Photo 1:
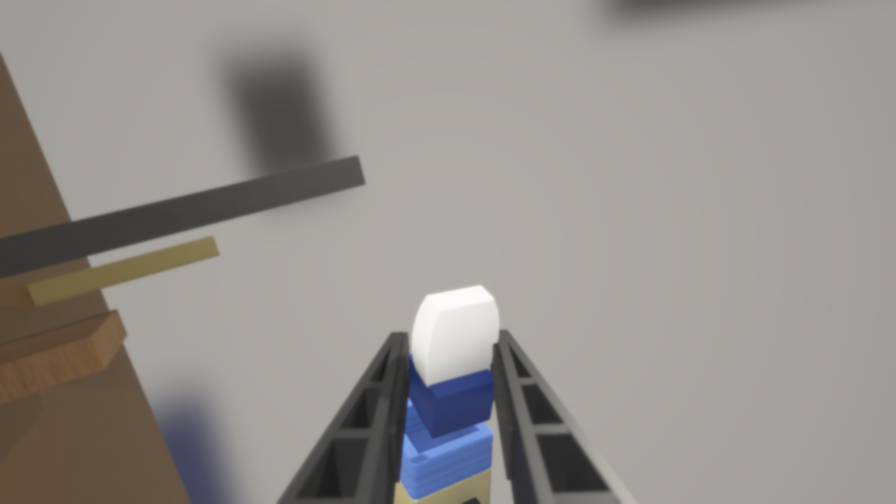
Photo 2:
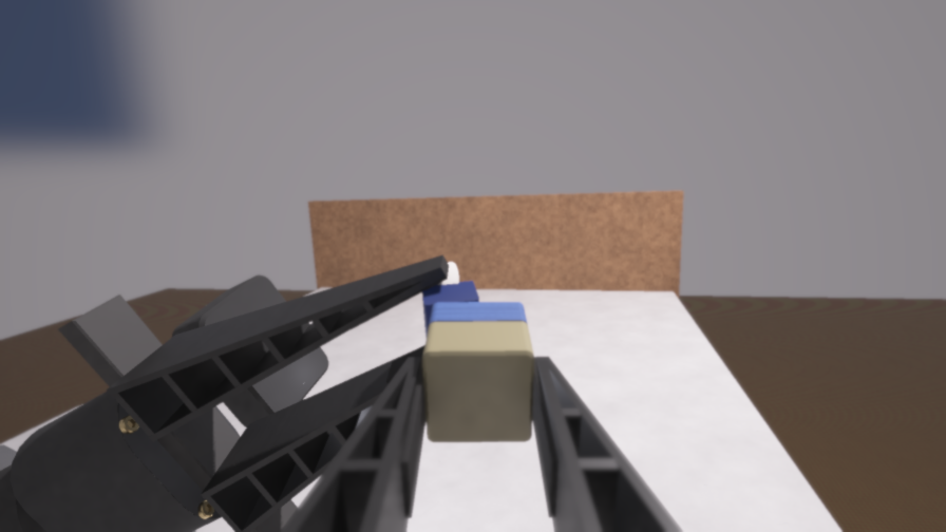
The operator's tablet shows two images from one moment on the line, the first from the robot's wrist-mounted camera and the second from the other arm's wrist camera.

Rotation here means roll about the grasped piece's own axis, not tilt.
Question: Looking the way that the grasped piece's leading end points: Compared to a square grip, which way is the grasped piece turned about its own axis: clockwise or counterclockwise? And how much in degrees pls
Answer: 26° counterclockwise
